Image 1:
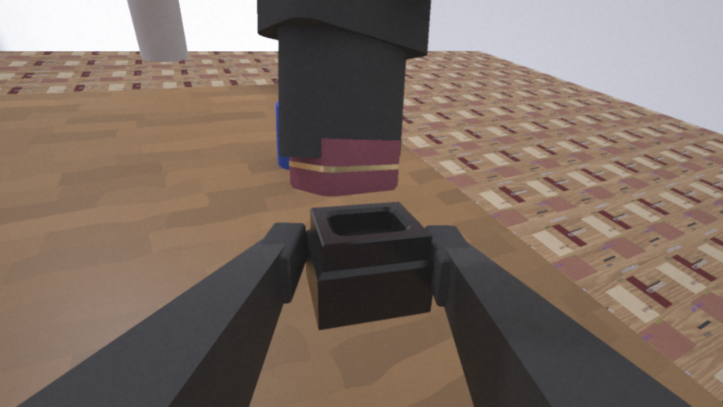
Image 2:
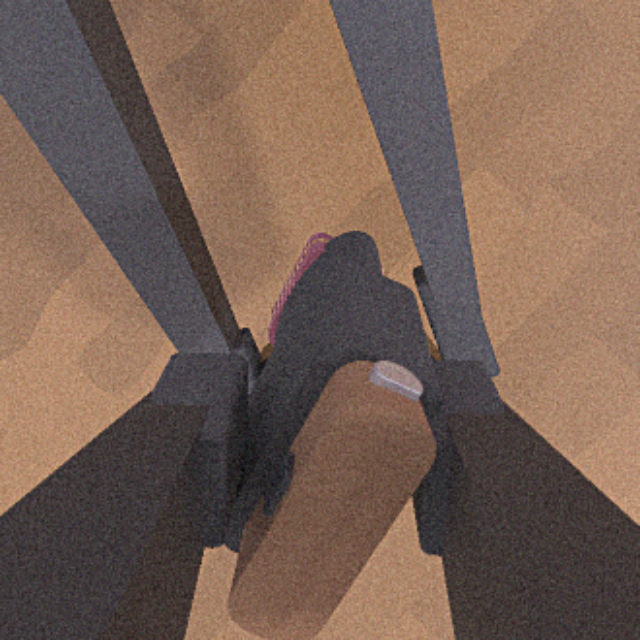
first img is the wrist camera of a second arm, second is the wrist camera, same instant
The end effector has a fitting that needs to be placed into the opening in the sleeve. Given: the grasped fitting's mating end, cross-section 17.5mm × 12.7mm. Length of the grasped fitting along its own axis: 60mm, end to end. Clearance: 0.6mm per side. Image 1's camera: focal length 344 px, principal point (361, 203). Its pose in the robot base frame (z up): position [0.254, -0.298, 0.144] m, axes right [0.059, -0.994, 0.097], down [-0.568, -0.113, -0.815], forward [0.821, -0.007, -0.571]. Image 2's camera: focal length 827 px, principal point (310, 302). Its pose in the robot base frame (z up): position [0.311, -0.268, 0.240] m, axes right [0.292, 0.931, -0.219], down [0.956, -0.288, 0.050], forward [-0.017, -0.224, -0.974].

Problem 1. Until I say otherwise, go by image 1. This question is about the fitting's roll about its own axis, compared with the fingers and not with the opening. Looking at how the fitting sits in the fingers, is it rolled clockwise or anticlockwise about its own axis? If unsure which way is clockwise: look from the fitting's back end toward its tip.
clockwise
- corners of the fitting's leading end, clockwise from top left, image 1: (288, 187), (357, 181), (399, 189), (327, 197)
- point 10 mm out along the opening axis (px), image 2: (348, 409)
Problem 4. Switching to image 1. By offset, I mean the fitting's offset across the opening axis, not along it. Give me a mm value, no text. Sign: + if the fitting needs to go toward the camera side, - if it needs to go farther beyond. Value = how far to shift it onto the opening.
-22.9
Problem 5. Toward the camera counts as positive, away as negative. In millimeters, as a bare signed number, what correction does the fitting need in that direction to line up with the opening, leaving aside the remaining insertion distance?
-22.9
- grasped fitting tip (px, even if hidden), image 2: (325, 289)
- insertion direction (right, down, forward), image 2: [0.08, -0.23, 0.97]
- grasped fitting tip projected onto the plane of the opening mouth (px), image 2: (332, 268)
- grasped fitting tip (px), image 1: (344, 188)
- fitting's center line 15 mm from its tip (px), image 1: (347, 103)
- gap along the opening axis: 17.0 mm
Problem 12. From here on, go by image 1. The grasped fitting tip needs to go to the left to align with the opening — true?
no
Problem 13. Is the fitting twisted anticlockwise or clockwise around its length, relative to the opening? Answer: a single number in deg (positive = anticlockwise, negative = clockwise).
26
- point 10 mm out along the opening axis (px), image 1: (368, 184)
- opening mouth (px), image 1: (366, 220)
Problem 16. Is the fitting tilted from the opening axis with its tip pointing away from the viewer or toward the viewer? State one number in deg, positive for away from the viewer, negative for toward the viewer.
-11
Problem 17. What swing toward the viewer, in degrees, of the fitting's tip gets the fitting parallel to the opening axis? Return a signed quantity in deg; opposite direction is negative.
-11
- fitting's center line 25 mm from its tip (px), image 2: (326, 362)
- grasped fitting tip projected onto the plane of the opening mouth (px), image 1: (343, 266)
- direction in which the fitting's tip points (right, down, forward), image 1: [-0.04, 0.98, 0.19]
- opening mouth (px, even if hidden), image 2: (350, 390)
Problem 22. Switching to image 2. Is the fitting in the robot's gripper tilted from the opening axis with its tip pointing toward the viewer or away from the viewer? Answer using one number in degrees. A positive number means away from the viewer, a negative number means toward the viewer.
-10
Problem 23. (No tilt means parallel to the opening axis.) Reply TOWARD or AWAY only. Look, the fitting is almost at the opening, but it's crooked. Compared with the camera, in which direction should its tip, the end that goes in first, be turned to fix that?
AWAY
